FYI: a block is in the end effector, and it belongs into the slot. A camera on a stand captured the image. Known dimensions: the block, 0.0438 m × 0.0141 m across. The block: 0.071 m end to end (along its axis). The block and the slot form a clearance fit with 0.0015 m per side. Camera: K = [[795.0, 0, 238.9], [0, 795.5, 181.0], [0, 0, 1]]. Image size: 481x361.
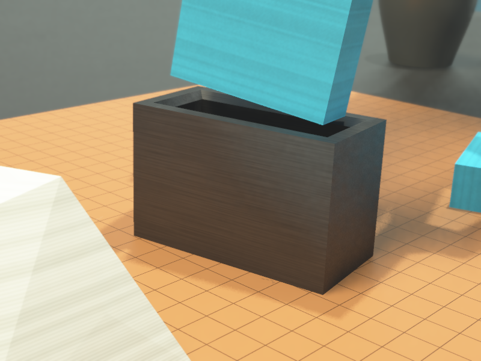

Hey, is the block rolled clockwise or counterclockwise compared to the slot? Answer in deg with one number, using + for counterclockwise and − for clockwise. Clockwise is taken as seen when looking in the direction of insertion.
4
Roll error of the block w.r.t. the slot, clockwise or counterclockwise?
counterclockwise
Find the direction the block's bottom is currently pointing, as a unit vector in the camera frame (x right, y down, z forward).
[-0.18, 0.92, 0.34]
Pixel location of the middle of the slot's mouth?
(257, 111)
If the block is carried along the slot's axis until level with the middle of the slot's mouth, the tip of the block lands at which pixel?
(255, 109)
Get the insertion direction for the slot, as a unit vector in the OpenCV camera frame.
[-0.04, 0.95, 0.32]
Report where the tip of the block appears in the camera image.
(256, 95)
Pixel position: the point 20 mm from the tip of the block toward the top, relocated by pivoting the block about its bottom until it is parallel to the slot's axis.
(259, 15)
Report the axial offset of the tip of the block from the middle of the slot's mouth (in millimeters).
3.6 mm
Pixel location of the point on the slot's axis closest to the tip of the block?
(258, 97)
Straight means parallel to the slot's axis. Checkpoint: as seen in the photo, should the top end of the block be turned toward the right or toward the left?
left
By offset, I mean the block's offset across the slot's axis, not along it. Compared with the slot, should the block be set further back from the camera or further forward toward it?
Further forward
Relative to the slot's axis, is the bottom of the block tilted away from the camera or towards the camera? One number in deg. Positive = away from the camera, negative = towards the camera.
1
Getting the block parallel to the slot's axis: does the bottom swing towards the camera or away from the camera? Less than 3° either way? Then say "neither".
neither
